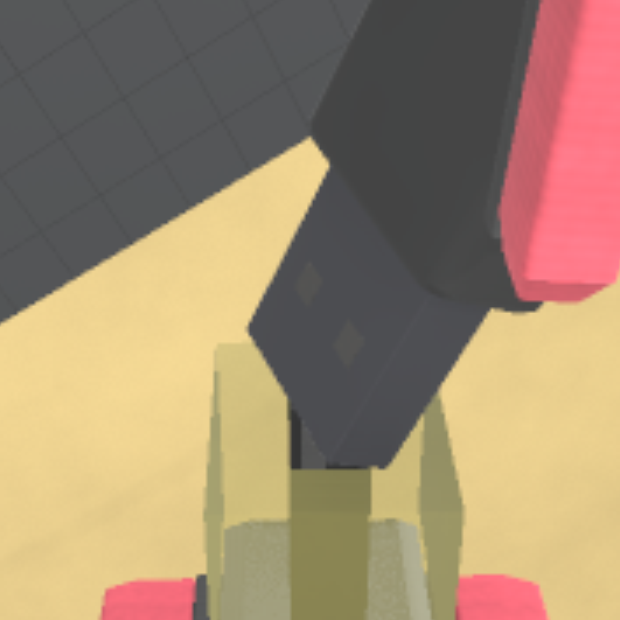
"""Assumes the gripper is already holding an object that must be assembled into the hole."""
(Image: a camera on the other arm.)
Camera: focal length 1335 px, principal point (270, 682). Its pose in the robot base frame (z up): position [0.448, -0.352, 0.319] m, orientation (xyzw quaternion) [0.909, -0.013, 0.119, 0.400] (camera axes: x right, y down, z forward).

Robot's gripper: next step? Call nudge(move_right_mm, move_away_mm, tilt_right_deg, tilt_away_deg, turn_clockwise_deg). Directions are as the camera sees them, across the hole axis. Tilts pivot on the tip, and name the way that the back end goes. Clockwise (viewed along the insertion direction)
nudge(0.8, 2.3, -26, 4, 27)
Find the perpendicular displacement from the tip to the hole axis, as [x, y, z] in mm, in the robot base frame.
[1.4, -0.2, -2.0]
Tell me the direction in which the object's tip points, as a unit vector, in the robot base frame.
[-0.36, -0.93, -0.04]
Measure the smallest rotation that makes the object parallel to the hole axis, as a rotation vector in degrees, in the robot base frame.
[-11, 3, 24]
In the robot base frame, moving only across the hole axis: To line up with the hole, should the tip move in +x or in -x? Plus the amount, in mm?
+x, 1.4 mm
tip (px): (313, 399)
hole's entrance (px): (327, 418)
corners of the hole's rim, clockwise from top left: (287, 373), (361, 372), (372, 468), (289, 469)
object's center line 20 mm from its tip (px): (498, 79)
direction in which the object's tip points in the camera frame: [-0.43, 0.65, 0.63]
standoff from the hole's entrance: 2.4 mm
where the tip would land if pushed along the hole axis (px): (313, 436)
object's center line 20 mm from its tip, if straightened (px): (315, 26)
